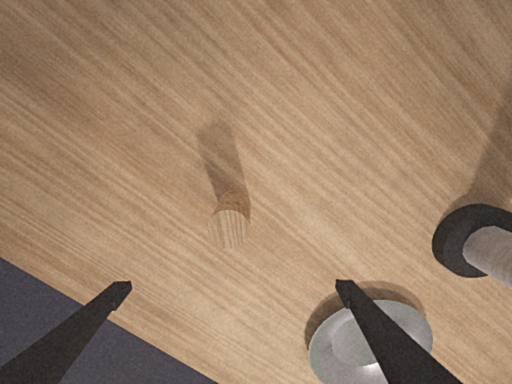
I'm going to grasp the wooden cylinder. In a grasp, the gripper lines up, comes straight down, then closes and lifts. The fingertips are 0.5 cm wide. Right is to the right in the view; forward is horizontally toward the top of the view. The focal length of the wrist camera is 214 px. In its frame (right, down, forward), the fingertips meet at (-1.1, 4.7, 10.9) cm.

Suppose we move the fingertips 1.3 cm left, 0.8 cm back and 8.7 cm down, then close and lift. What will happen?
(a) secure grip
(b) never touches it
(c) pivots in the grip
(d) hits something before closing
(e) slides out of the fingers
a
